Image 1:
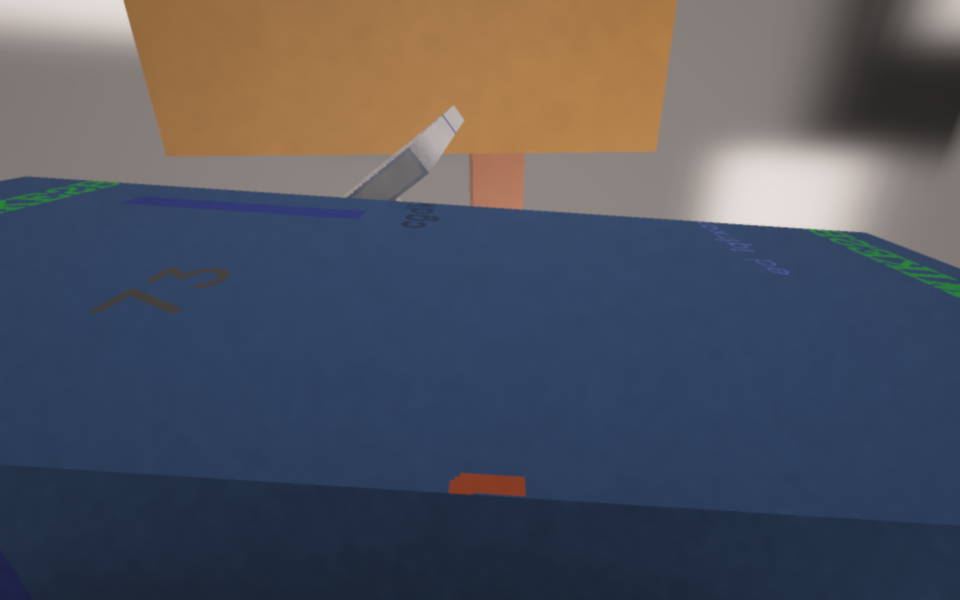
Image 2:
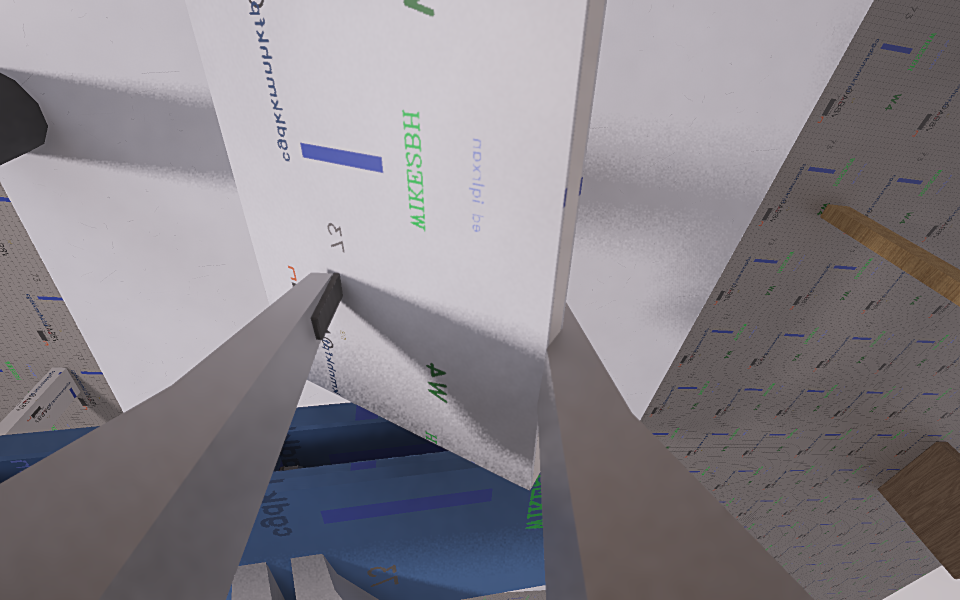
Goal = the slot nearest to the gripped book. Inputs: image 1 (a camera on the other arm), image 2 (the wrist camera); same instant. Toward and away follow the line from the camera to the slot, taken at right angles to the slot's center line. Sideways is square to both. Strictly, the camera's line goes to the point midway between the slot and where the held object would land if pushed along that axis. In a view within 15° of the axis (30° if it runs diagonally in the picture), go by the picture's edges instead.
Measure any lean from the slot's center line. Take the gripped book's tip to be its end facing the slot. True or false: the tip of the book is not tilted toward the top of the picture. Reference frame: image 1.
True
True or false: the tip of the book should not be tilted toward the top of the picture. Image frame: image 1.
False
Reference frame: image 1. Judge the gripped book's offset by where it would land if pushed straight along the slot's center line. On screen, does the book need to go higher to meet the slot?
Yes
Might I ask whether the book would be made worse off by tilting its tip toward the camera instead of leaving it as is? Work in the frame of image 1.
No
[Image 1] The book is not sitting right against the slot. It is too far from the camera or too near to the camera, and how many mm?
Too near to the camera, by 3.9 mm.
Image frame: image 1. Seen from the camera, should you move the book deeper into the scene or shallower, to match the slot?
Deeper
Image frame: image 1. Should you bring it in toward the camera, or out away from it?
Out away from it
